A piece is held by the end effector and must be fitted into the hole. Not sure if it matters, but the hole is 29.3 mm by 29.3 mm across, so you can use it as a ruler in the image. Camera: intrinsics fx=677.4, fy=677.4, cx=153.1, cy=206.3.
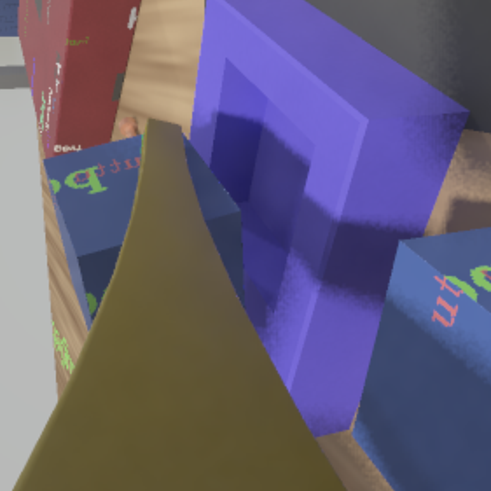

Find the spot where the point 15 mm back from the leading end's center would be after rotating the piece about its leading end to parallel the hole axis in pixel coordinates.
(114, 244)

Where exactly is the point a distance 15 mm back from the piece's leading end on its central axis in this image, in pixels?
(115, 259)

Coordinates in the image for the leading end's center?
(211, 231)

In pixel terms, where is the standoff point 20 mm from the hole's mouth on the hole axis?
(126, 195)

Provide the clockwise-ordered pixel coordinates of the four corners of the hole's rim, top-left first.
(226, 56), (315, 145), (273, 314), (203, 206)

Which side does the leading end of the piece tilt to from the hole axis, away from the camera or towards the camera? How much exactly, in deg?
7 deg towards

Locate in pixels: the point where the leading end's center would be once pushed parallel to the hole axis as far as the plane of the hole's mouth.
(258, 225)

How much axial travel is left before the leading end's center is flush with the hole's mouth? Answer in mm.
7.9 mm

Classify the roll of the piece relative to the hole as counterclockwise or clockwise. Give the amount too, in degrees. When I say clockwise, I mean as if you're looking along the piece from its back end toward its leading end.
2 deg counterclockwise

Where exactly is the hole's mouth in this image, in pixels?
(249, 181)

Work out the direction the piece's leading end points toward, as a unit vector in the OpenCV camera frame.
[0.95, -0.26, 0.18]

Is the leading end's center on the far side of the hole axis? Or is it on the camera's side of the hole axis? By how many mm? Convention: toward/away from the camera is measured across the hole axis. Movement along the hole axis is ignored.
1.5 mm to the camera's side

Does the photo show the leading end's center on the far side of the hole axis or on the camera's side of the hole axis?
camera's side

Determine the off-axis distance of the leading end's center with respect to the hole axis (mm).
7.1

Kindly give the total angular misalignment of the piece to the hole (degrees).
11
